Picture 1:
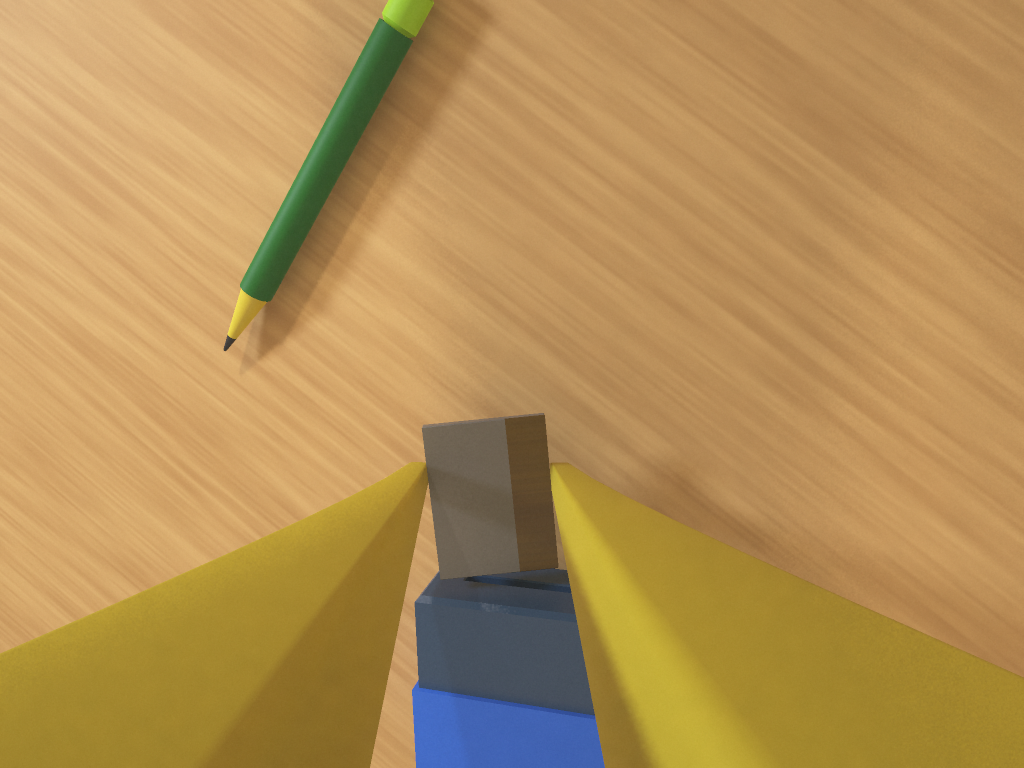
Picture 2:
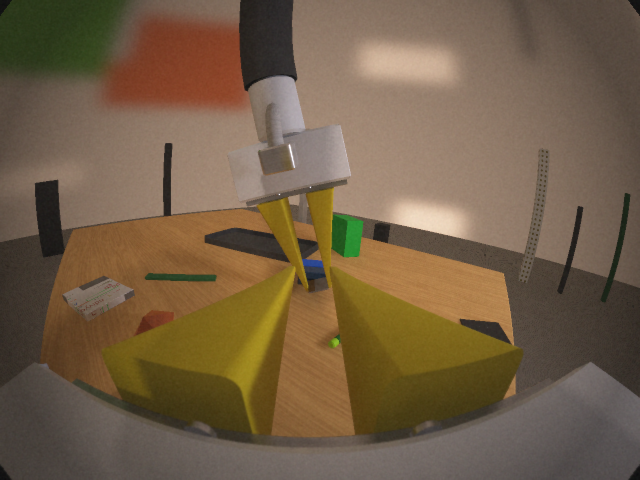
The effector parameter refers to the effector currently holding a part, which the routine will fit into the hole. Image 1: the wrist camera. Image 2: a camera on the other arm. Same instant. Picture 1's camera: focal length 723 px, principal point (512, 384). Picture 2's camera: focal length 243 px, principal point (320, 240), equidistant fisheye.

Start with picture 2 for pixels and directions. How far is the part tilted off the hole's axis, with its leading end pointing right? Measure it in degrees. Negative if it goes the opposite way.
-4.8

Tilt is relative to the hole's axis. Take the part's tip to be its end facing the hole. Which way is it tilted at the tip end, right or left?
left

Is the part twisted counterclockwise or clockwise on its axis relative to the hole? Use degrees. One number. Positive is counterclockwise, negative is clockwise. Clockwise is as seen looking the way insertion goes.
+16.7

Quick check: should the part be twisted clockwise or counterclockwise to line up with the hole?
clockwise

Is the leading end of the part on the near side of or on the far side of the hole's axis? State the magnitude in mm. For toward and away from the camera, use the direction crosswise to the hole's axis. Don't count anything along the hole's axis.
2.6 mm to the near side

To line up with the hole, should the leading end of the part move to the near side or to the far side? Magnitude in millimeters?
2.6 mm to the far side
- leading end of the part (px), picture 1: (499, 572)
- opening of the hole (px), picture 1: (523, 583)
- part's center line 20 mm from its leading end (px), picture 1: (489, 478)
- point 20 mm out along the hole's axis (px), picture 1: (521, 492)
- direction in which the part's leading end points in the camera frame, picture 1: [0.10, 0.98, 0.19]
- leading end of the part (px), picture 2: (317, 279)
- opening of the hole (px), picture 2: (314, 279)
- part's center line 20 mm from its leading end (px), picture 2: (318, 286)
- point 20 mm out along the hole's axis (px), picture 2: (313, 286)
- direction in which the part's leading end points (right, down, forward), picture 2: [-0.05, -0.26, 0.96]
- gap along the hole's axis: 3.3 mm
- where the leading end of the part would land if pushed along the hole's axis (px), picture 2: (317, 278)
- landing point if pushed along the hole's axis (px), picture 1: (499, 586)
